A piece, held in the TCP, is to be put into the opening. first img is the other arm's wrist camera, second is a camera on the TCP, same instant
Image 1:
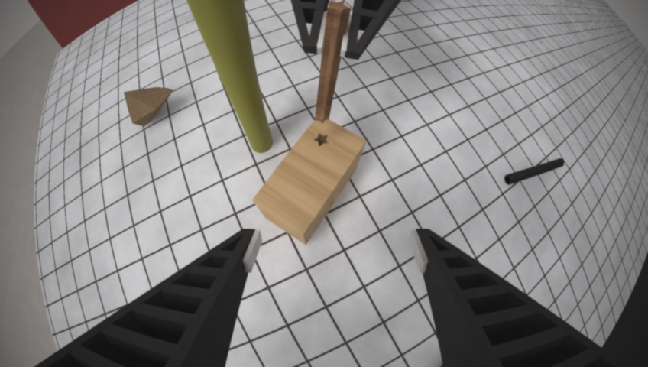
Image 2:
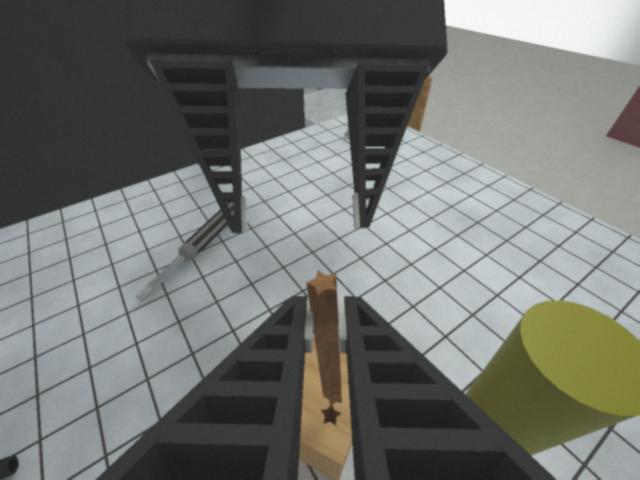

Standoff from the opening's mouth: 0.0229 m
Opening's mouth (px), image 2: (330, 415)
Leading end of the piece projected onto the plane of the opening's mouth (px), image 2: (332, 415)
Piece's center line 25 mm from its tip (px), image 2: (330, 367)
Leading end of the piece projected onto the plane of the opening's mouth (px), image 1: (320, 139)
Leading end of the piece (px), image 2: (333, 396)
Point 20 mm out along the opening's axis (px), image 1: (322, 121)
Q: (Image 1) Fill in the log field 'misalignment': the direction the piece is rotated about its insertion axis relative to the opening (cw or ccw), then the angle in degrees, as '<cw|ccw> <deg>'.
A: ccw 24
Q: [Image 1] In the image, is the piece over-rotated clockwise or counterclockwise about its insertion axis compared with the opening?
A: counterclockwise
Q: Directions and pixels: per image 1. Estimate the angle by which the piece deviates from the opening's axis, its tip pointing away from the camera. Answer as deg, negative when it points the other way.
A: +2
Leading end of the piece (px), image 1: (321, 117)
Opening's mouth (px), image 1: (321, 139)
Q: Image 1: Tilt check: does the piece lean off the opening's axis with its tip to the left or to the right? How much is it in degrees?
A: Left, 3°
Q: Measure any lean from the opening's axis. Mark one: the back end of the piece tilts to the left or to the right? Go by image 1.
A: right
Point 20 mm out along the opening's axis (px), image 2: (331, 399)
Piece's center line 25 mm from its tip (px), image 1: (325, 88)
